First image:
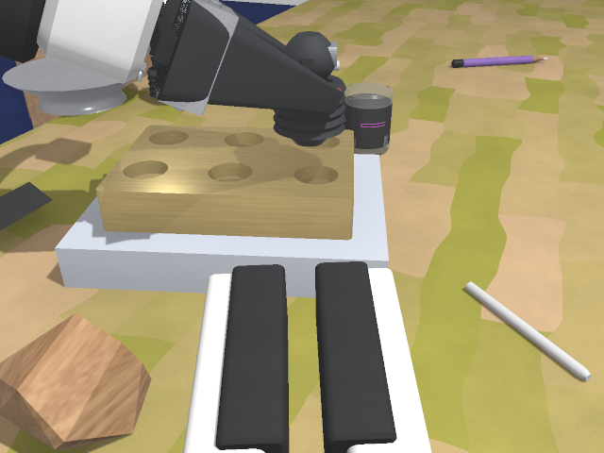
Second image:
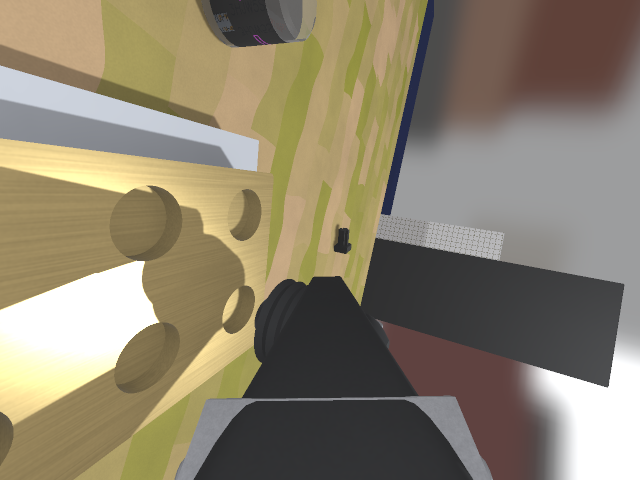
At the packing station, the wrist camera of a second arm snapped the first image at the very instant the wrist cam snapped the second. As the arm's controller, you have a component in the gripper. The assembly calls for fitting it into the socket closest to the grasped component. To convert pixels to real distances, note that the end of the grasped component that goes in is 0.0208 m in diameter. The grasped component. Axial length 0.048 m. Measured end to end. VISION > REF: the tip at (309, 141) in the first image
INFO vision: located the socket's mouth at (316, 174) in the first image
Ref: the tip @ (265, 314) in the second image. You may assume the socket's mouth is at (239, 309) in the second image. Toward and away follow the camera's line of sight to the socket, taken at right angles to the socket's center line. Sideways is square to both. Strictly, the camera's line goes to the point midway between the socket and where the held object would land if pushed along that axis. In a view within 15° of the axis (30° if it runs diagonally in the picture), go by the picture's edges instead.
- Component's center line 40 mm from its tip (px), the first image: (309, 54)
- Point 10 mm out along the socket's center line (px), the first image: (316, 155)
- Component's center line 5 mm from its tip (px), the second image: (275, 318)
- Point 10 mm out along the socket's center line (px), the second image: (258, 316)
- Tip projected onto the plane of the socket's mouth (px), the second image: (234, 304)
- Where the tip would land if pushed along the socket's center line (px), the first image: (309, 171)

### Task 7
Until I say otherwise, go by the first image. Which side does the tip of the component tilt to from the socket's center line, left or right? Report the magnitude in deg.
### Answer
0°

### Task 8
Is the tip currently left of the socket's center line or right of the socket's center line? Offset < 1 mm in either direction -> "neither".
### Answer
Left

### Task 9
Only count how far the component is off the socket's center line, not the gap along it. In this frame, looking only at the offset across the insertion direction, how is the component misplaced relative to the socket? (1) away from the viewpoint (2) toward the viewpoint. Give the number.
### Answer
1

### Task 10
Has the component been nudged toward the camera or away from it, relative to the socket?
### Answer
Away from it
